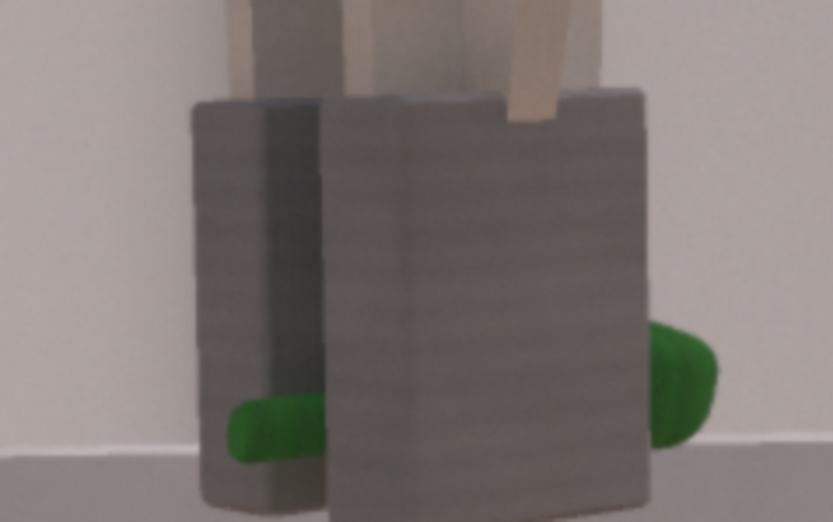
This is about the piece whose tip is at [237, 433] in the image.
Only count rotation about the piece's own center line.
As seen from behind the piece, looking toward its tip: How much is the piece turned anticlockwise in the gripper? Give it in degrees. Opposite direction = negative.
+13

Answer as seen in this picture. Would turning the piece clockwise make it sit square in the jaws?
No

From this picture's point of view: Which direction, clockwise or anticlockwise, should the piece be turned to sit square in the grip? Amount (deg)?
Anticlockwise, 13°
